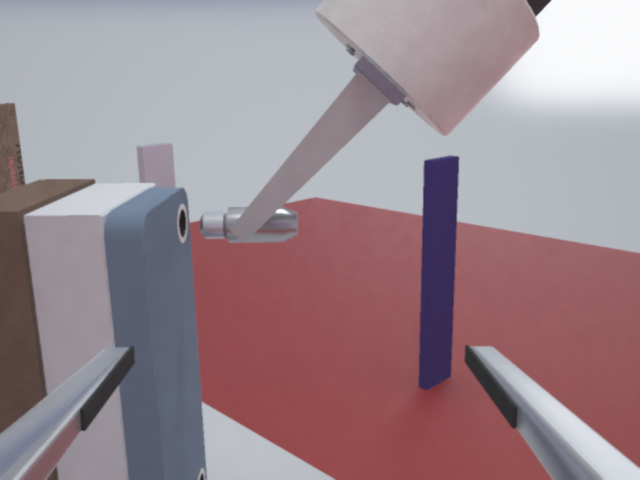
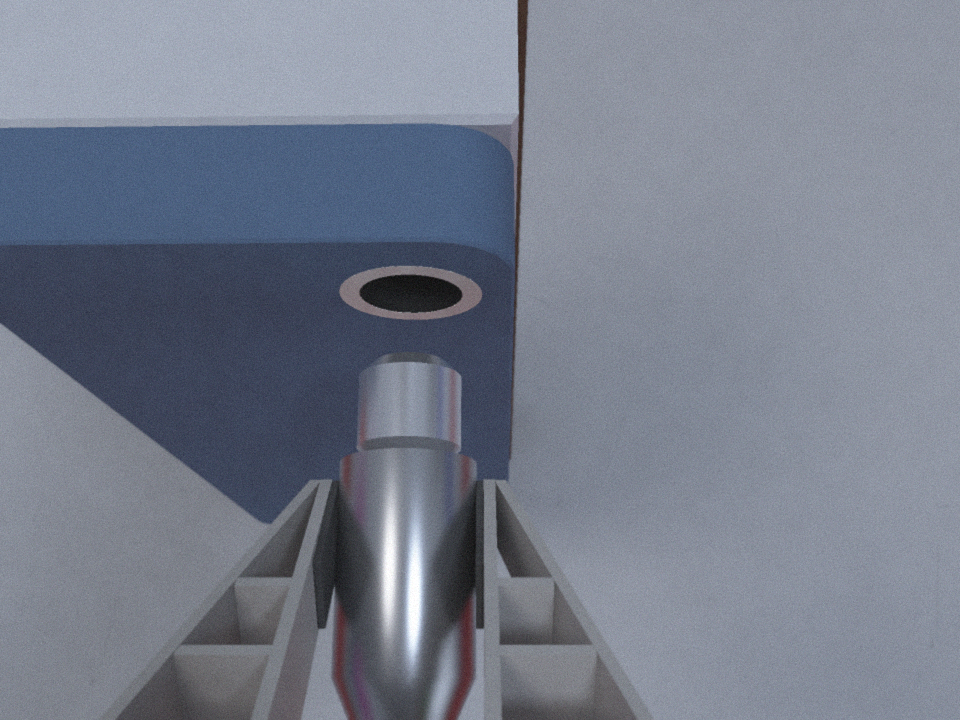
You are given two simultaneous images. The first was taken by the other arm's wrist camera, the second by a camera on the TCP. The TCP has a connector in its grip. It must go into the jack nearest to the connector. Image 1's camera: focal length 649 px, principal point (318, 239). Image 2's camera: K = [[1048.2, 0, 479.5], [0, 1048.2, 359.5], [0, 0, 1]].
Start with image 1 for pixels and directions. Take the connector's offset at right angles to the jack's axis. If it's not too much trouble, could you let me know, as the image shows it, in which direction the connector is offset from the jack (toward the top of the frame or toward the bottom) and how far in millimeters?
Toward the bottom of the frame, 0.9 mm
